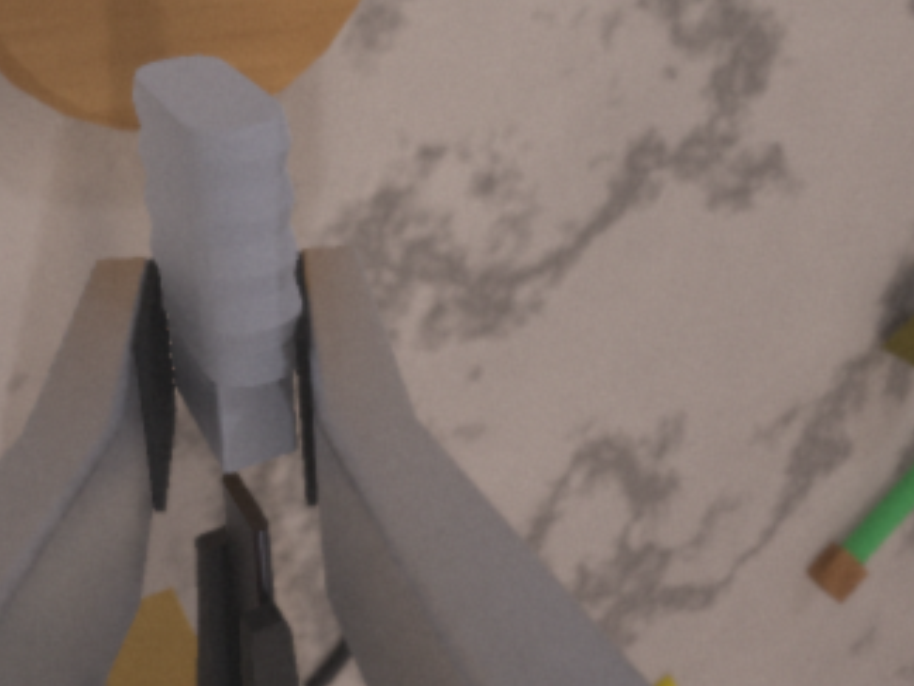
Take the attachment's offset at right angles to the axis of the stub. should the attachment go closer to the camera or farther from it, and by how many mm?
farther from the camera, 4 mm
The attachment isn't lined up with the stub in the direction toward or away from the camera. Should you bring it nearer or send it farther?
Farther
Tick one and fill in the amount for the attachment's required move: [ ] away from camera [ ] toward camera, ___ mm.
Away from camera, 4 mm
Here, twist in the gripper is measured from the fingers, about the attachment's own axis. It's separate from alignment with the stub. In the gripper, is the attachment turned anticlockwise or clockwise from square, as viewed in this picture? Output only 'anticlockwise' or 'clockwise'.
anticlockwise
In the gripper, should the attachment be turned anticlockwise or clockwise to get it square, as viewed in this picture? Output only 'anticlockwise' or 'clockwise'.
clockwise
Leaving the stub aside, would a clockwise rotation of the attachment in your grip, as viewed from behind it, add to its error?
No
